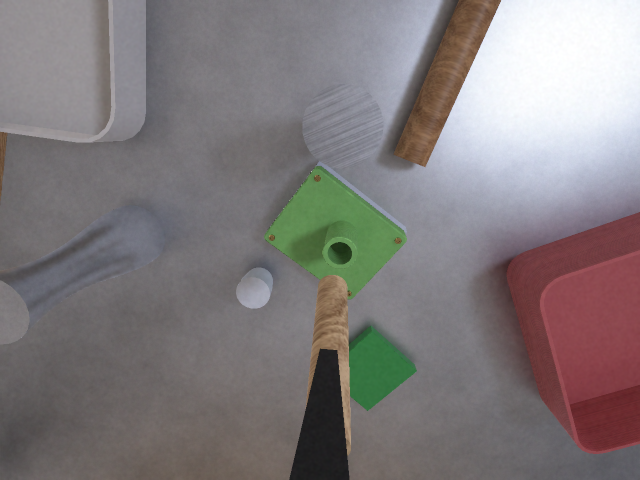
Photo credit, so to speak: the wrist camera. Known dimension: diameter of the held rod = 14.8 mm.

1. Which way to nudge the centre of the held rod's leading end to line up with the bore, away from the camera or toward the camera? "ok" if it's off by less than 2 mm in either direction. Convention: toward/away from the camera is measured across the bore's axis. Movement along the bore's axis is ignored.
ok

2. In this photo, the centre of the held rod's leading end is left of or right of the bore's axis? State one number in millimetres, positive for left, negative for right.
1.5

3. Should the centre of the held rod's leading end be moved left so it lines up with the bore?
No

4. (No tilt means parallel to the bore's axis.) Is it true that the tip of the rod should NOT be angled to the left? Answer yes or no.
yes

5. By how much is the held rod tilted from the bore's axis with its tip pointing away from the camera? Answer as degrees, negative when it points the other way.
-5
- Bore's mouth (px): [339, 253]
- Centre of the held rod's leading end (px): [332, 287]
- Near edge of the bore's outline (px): [341, 242]
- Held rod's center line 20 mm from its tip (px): [331, 312]
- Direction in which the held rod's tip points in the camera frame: [0.05, -0.45, 0.89]
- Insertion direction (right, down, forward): [0.10, -0.36, 0.93]
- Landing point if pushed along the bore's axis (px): [337, 251]
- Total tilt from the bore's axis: 6°
